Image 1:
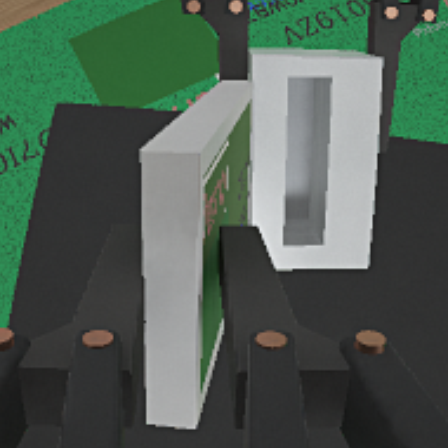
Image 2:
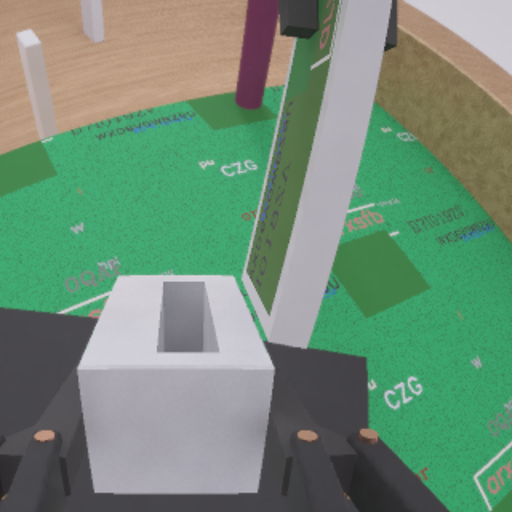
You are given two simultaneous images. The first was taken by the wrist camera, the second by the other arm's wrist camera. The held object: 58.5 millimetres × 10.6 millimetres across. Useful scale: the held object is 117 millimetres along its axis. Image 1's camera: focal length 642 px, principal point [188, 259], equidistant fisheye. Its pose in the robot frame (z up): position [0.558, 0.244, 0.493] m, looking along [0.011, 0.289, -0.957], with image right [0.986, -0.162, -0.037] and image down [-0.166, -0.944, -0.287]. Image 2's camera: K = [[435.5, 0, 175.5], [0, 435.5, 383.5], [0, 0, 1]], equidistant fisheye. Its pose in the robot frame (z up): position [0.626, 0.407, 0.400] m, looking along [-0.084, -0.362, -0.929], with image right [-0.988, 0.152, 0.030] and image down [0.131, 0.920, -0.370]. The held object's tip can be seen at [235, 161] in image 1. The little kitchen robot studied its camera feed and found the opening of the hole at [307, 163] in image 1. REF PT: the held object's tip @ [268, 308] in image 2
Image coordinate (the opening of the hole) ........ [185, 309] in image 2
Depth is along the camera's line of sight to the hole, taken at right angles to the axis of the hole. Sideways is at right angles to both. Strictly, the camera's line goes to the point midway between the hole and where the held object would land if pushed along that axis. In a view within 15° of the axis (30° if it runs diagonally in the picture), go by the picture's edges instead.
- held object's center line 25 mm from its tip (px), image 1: [227, 179]
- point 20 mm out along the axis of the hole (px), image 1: [317, 177]
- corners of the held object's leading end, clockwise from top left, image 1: [222, 79], [253, 80], [247, 239], [219, 237]
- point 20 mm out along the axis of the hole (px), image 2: [186, 247]
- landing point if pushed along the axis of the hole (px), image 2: [267, 311]
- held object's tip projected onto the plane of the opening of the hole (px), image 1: [235, 160]

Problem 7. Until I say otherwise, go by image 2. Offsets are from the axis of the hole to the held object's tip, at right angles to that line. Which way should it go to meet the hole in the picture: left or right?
Left

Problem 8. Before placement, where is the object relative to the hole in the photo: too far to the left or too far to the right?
It's too far to the right.

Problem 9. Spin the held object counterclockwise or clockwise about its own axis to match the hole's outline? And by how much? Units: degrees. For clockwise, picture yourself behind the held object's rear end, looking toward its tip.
counterclockwise, 1°

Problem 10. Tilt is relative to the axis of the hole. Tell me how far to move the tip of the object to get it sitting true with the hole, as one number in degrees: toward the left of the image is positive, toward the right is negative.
-10°

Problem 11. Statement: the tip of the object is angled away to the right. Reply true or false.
false

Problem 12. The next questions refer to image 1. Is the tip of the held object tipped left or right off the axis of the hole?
right

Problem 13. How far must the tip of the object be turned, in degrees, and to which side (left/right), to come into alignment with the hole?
9 degrees, left
